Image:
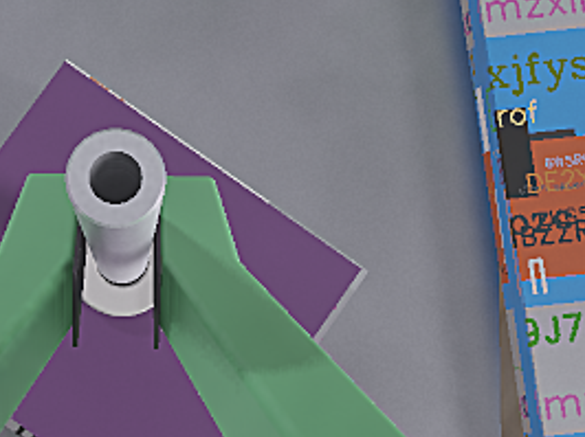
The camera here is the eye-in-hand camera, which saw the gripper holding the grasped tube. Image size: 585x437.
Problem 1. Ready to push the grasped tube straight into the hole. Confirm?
Yes. It's lined up and straight, so push it straight in.
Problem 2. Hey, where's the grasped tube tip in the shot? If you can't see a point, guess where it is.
(121, 256)
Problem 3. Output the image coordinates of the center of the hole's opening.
(121, 260)
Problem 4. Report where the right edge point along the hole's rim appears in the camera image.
(148, 260)
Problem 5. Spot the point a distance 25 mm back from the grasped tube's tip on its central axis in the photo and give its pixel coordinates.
(120, 244)
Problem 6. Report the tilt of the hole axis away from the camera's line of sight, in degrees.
4
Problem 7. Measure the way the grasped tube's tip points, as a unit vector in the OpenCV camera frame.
[0.01, 0.10, 0.99]
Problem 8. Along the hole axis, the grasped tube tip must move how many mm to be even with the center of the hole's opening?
Hard to tell from nearly end-on: roughly 0 to 12 mm. A side view would settle it.
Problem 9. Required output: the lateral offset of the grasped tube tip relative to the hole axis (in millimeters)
0
